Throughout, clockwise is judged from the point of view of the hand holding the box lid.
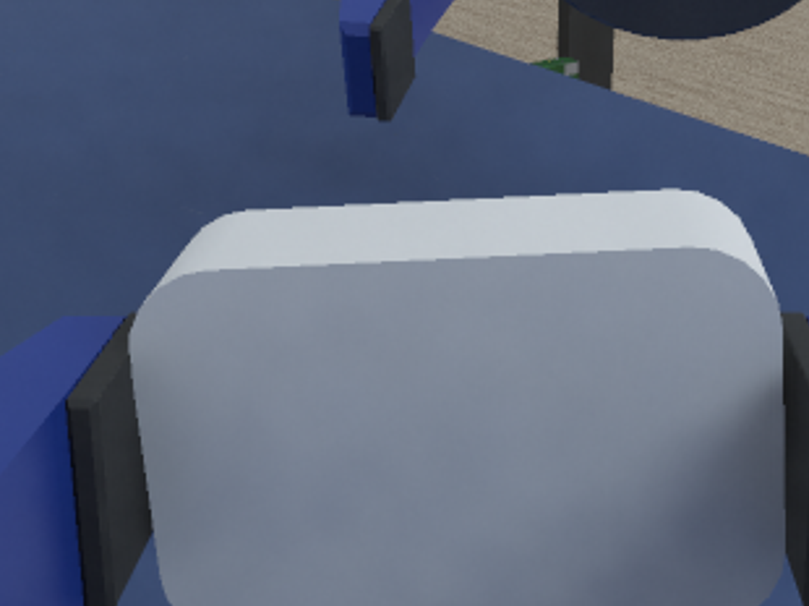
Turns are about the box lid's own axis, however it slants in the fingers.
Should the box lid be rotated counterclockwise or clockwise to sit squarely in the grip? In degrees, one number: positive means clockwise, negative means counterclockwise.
+3
